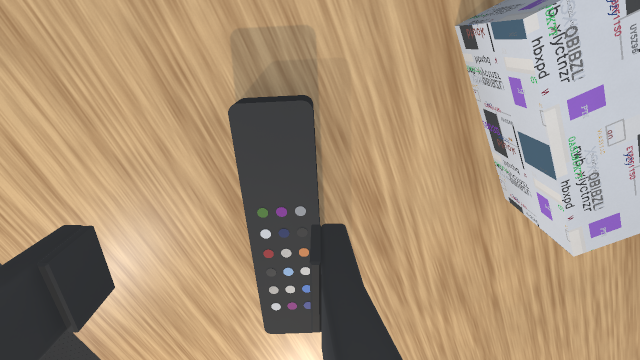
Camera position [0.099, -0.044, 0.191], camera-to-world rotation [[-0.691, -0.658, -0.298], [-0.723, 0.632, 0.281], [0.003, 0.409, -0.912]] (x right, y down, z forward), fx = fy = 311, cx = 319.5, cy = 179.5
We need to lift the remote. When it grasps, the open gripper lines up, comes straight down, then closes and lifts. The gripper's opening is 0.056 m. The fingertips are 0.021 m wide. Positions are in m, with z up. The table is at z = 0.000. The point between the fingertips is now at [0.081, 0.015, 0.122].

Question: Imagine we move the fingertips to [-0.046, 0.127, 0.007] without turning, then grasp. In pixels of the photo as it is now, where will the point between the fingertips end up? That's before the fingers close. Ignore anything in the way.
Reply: [291, 335]

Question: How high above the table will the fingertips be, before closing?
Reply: 0.007 m

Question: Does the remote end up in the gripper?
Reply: No.
